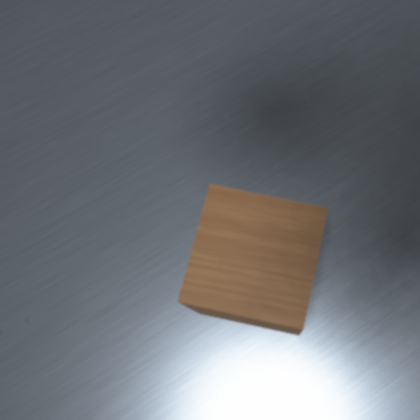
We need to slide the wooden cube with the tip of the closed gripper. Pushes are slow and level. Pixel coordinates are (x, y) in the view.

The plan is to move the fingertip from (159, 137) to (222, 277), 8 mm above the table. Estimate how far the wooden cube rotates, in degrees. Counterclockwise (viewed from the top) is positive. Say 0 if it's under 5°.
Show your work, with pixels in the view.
In the view, it goes mostly down.
The center of mass is at (257, 265). Projected to the push's height, it's at (259, 271).
The push's line passes left of the center of mass.
Pushing down, left of the center of mass, turns it counterclockwise.
Answer: 8
